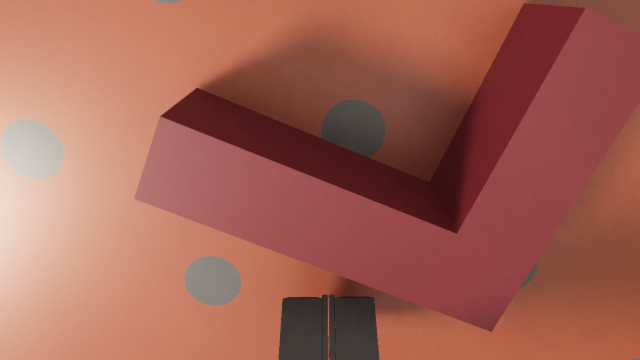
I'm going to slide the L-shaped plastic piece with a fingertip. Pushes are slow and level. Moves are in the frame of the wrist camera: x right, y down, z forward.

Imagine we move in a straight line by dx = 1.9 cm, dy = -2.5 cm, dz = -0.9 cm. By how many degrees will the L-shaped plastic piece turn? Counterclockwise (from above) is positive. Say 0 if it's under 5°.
24

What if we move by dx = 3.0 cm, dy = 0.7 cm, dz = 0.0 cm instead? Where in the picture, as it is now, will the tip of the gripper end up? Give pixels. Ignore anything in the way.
(453, 351)

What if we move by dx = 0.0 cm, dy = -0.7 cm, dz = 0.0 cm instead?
(328, 292)

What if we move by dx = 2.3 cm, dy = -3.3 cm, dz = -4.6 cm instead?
(485, 187)

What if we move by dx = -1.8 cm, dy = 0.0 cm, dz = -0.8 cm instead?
(246, 333)
